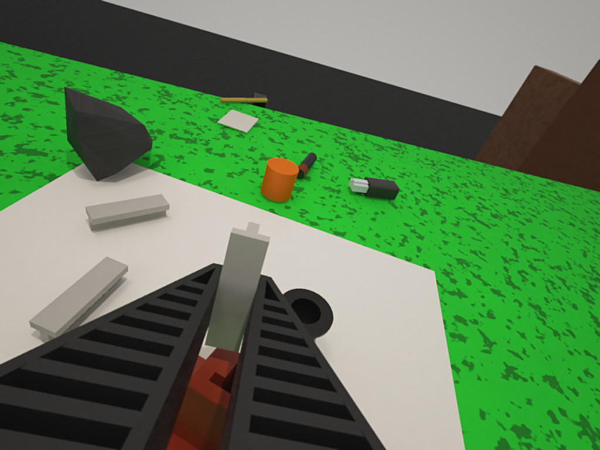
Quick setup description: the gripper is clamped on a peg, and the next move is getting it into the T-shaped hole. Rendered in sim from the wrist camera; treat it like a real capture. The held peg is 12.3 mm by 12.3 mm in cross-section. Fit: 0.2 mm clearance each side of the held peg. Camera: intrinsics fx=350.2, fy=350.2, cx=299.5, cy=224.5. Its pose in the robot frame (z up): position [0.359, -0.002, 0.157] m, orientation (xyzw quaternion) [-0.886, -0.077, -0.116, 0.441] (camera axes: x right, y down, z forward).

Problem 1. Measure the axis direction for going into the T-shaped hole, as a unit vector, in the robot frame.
[-0.09, -0.24, -0.97]
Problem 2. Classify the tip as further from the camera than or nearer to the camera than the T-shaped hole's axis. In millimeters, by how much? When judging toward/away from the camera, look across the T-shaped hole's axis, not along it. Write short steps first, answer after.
Tip at [225, 337], T-shaped hole at [233, 377]
Gap along the axis ≈ 7.3 mm
Pushed straight in, it lands at [219, 351]
Its miss has a component of 19.6 px further from the camera
Scale that way ≈ 2.13 px/mm
Offset = 19.6 / 2.13 = 9.2 mm
Answer: Further, 9.2 mm
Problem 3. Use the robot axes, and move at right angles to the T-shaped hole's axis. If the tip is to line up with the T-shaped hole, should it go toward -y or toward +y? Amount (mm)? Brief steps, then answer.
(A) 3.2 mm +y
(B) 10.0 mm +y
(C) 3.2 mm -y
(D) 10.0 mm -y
Move to the right ≈ 8.1 mm, along [0.99, -0.15, -0.06]
Move further from the camera ≈ -9.2 mm, along [0.13, 0.96, -0.25]
y: 8.1 × -0.15 + -9.2 × 0.96 = -10.0 mm
Answer: D
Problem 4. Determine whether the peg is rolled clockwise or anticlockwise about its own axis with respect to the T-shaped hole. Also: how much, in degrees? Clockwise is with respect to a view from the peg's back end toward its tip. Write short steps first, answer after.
Across its tip, its midline runs from [208, 333] to [241, 340]
Matched to the T-shaped hole, that would run from [210, 330] to [239, 344]
So it's rolled about 19° anticlockwise
Answer: Anticlockwise, 19 degrees
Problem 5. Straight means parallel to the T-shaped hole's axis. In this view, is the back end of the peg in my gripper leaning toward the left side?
Yes
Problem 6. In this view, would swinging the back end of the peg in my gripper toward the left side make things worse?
Yes
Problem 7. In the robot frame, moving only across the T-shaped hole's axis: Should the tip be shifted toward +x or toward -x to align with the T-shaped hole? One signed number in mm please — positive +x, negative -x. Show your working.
Move to the right ≈ 8.1 mm, along [0.99, -0.15, -0.06]
Move further from the camera ≈ -9.2 mm, along [0.13, 0.96, -0.25]
x: 8.1 × 0.99 + -9.2 × 0.13 = 6.8 mm
Answer: 6.8
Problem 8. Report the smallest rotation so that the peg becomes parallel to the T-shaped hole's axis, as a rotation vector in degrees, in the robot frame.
[2, 5, -1]
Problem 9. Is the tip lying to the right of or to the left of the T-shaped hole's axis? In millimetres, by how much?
Left, 8.1 mm
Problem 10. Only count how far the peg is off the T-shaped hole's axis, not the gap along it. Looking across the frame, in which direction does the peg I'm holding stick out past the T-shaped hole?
To the left.
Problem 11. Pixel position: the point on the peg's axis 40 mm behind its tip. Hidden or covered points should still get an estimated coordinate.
[249, 242]
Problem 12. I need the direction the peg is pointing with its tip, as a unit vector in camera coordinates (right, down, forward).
[-0.28, 0.90, 0.35]
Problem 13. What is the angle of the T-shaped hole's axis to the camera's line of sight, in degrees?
43 degrees
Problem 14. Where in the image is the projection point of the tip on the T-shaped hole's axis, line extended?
[239, 362]
